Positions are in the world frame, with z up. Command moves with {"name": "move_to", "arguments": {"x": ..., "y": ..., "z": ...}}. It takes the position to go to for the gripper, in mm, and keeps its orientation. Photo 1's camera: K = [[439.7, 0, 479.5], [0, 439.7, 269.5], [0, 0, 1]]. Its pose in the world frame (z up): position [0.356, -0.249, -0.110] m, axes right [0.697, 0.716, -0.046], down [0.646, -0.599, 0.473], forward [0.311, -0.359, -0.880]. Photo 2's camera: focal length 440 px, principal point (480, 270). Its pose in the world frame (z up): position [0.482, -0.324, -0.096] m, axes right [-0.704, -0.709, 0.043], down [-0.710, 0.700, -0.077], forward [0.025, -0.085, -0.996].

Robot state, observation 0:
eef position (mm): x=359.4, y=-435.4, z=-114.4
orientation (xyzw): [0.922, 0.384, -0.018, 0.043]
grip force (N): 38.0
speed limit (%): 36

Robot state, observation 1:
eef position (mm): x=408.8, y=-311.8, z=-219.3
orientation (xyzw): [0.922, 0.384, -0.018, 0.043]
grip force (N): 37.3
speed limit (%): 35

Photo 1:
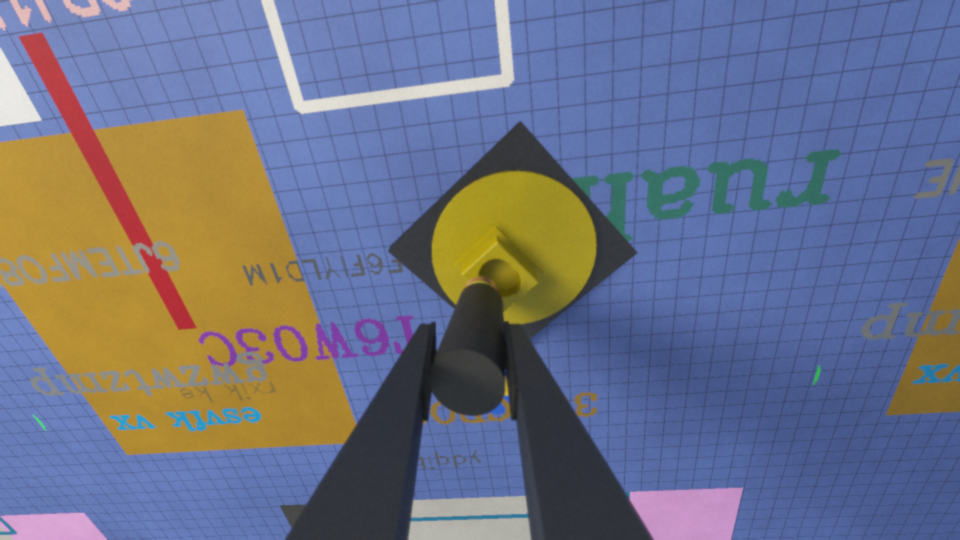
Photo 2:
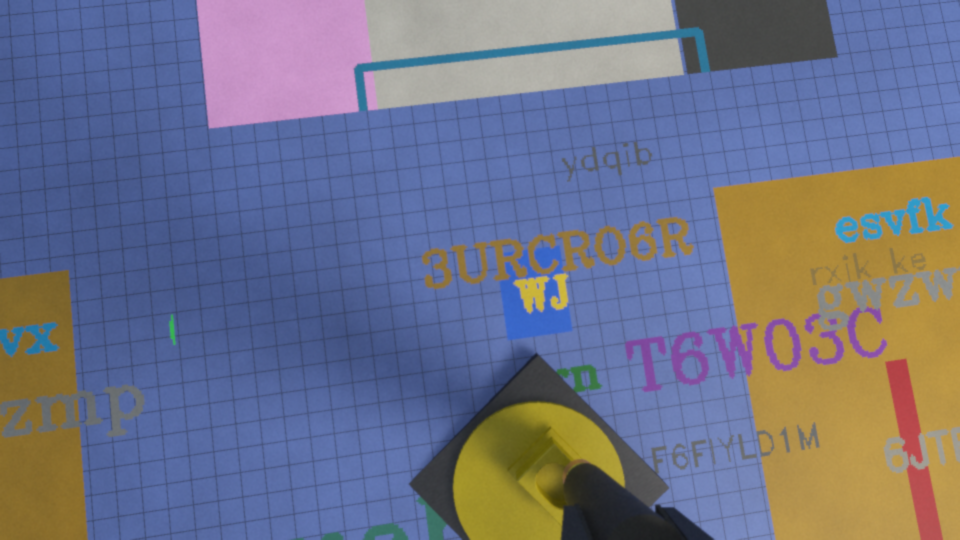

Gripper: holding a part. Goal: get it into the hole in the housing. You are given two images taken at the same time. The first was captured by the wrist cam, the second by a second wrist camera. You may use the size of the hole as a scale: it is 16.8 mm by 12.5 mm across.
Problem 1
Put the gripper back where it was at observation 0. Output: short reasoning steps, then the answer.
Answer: Now at x=408.8, y=-311.8, z=-219.3
Move by x=-49.4, y=-123.6, z=104.9
x: 408.8 - 49.4 = 359.4
y: -311.8 - 123.6 = -435.4
z: -219.3 + 104.9 = -114.4
Answer: {"name": "move_to", "arguments": {"x": 359.4, "y": -435.4, "z": -114.4}}

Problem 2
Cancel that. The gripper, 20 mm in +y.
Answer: {"name": "move_to", "arguments": {"x": 408.8, "y": -291.8, "z": -219.3}}
